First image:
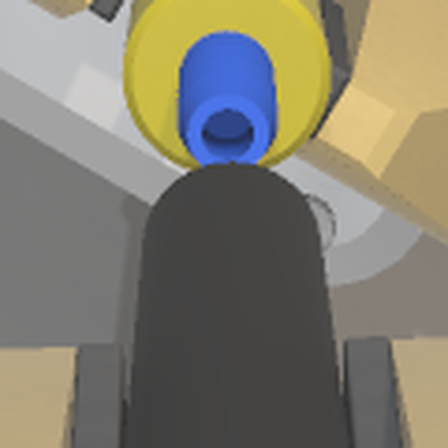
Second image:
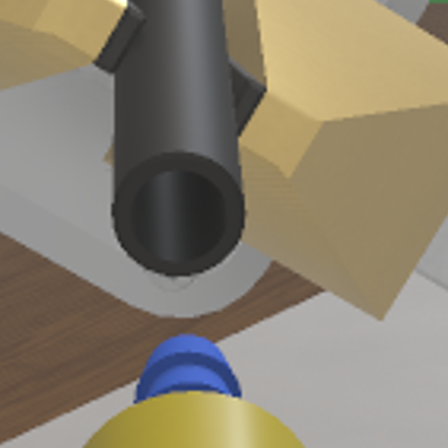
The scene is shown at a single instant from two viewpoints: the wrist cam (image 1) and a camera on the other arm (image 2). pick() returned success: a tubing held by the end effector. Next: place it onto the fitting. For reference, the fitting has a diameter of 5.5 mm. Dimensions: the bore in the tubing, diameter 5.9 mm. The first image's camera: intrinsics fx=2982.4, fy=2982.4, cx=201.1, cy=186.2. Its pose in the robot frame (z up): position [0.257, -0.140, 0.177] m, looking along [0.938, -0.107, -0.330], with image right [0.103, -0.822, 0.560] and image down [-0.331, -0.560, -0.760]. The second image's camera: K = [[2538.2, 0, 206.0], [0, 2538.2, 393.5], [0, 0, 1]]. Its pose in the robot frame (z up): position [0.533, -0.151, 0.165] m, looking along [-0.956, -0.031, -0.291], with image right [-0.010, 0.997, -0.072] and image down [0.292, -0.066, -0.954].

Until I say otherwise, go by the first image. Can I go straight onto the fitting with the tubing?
Yes. It's lined up and straight, so push it straight on.
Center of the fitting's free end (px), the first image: [228, 134]
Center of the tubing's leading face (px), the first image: [231, 246]
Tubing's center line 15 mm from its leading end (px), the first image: [234, 342]
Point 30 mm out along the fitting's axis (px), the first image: [232, 287]
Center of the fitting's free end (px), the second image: [186, 372]
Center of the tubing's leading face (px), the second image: [178, 216]
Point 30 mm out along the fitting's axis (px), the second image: [177, 176]
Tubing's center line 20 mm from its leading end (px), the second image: [174, 111]
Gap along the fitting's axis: 23.0 mm
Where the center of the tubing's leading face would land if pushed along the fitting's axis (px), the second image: [186, 373]
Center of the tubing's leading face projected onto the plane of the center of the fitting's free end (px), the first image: [228, 135]
